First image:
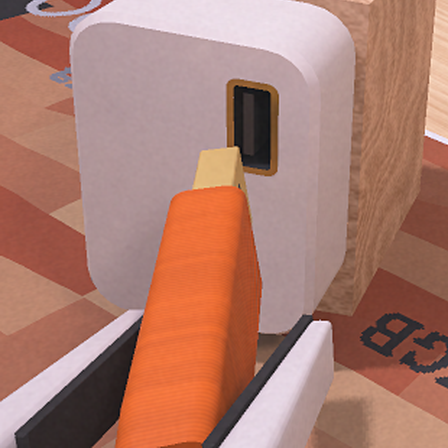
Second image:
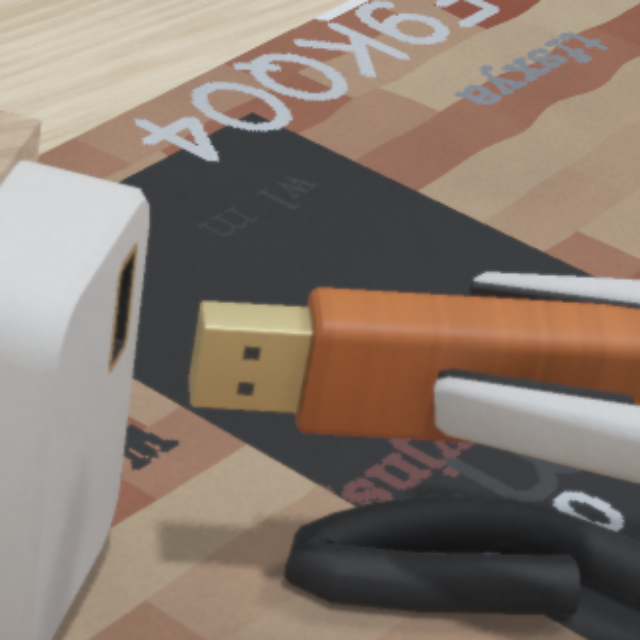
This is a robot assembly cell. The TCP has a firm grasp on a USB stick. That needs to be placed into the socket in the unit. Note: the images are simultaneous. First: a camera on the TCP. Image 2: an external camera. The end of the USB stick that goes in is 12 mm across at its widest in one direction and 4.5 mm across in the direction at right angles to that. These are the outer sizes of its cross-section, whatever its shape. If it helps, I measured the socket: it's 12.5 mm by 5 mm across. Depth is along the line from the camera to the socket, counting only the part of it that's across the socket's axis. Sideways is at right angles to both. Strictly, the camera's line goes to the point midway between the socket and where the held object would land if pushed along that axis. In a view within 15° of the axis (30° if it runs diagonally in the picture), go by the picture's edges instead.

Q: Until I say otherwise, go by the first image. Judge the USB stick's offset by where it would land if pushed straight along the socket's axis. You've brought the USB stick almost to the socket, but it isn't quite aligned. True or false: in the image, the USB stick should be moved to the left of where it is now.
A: True

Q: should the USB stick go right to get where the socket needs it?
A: no

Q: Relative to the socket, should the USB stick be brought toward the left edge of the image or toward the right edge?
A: It should be brought toward the left edge.

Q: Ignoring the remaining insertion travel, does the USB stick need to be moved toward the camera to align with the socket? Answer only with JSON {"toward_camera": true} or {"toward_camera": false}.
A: {"toward_camera": true}

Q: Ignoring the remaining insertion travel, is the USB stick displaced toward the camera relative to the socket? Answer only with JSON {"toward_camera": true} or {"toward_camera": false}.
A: {"toward_camera": false}

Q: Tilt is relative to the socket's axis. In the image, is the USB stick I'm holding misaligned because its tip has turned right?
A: No

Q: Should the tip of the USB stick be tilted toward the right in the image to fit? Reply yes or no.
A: yes

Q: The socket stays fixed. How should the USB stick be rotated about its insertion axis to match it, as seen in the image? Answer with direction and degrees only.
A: clockwise 7.7 degrees

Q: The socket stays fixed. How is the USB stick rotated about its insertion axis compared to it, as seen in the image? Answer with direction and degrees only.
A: counterclockwise 7.7 degrees
